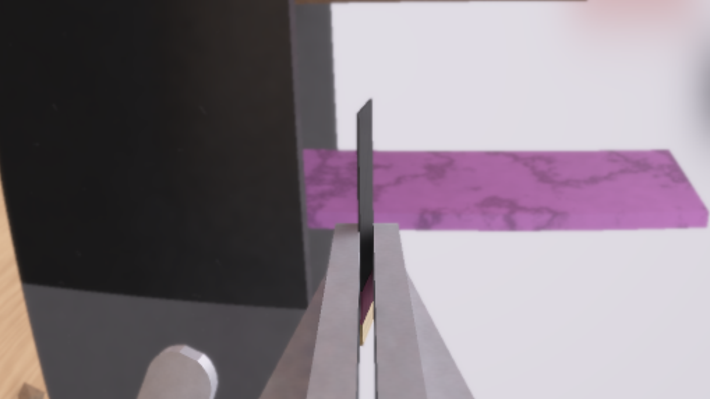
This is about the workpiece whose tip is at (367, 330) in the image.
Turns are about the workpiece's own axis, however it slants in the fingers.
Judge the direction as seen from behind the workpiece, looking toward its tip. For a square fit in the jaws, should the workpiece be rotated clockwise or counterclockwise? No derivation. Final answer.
Counterclockwise
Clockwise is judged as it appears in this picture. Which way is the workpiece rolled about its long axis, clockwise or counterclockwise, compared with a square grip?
Clockwise
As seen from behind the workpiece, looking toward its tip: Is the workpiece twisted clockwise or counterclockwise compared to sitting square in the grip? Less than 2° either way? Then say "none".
Clockwise
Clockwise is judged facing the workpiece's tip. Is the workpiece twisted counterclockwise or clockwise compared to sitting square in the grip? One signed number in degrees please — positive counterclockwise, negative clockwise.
10.9
